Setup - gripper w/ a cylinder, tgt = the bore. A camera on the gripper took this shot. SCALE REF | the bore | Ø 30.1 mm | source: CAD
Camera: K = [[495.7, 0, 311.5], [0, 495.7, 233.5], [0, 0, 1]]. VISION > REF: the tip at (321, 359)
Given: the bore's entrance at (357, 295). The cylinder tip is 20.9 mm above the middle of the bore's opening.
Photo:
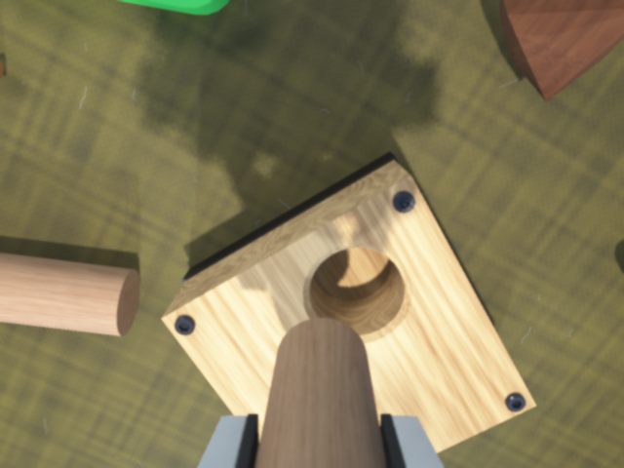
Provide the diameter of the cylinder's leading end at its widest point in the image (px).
91 px
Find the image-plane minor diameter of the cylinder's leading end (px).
82 px
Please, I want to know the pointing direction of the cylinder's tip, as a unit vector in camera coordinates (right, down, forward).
[0.02, -0.25, 0.97]
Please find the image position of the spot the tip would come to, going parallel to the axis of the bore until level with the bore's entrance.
(320, 324)
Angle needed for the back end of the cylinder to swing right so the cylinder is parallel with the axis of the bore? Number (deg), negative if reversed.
1
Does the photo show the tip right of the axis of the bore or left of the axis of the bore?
Left
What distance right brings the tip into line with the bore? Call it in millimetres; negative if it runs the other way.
12.5
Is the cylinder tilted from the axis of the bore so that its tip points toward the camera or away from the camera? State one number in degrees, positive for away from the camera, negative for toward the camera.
2
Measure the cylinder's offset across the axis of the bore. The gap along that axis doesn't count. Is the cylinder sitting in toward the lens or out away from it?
out
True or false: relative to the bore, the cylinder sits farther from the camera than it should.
True
